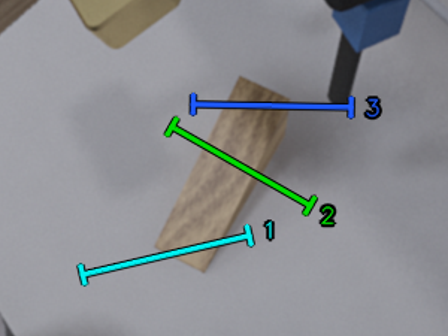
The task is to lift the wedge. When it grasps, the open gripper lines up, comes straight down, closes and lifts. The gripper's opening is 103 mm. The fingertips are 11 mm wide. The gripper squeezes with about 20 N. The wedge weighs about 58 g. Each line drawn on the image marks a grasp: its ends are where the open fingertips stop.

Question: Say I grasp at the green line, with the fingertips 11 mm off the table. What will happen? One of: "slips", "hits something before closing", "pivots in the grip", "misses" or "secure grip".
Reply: secure grip
